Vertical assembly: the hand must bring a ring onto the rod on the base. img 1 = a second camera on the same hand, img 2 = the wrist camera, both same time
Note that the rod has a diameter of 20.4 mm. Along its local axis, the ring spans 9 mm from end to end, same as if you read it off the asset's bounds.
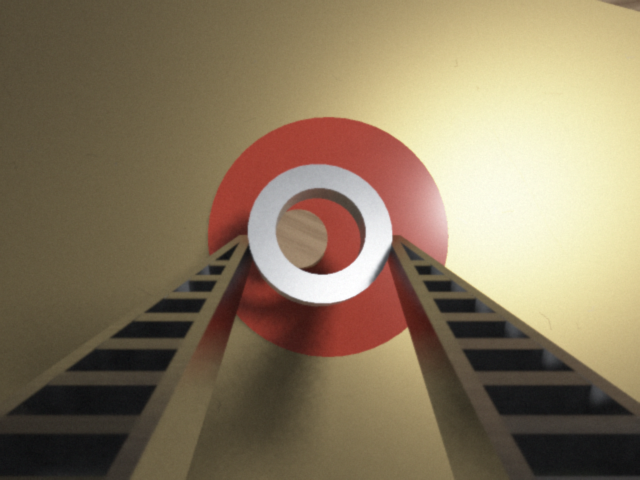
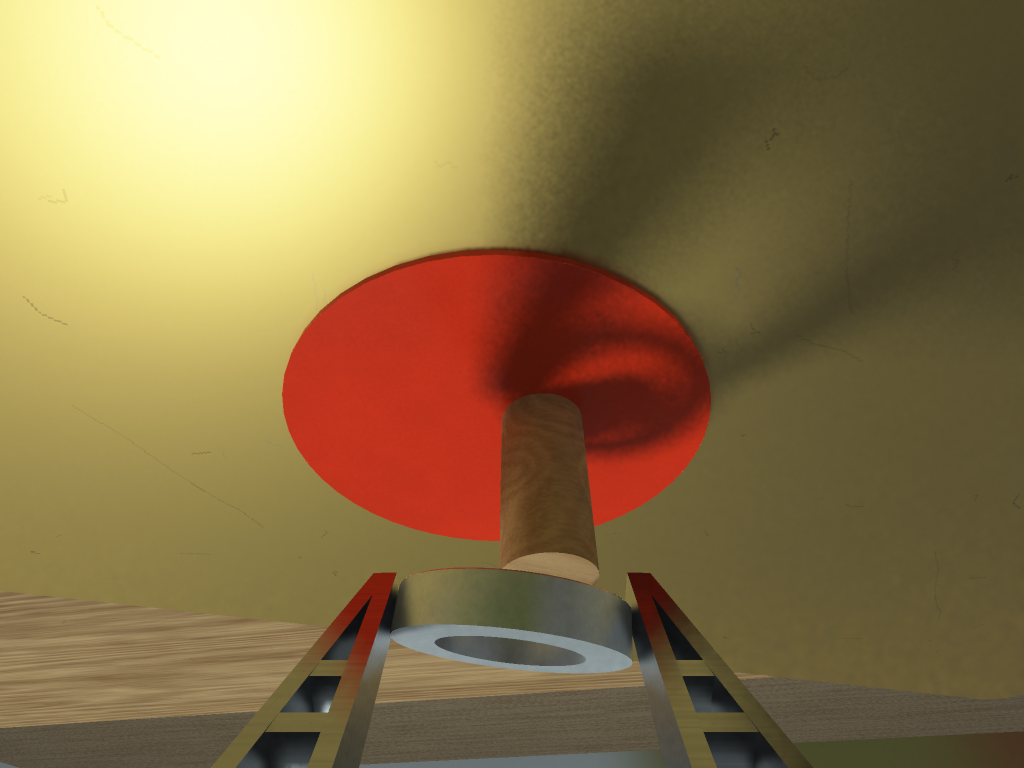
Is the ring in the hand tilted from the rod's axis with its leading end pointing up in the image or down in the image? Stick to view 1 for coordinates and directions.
down
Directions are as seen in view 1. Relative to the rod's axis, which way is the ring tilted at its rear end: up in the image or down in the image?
up
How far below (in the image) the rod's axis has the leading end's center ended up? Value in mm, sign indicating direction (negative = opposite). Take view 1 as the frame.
0.3
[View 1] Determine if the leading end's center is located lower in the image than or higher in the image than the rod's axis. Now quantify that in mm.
0.3 mm lower
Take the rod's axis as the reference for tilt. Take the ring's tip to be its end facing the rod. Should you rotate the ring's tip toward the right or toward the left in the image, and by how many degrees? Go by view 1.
Toward the right, 6°
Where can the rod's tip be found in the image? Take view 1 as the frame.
(298, 238)
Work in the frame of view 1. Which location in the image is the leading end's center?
(318, 238)
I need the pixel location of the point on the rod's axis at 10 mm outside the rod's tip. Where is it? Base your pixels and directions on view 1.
(296, 236)
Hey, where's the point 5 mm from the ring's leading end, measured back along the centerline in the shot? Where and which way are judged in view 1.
(319, 233)
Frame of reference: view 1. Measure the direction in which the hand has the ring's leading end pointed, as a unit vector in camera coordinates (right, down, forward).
[-0.10, 0.27, 0.96]
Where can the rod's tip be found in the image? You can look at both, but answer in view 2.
(549, 577)
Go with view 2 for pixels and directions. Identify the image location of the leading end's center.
(514, 601)
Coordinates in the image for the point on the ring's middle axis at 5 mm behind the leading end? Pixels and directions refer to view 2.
(512, 628)
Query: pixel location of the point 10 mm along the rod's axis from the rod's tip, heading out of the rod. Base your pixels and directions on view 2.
(551, 626)
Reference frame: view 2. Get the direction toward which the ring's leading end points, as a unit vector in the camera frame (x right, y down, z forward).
[0.10, -0.83, 0.54]
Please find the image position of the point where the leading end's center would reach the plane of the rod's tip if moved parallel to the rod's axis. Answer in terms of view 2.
(514, 576)
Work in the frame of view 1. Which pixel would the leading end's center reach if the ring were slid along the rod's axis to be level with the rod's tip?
(318, 239)
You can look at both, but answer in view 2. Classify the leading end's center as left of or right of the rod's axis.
left
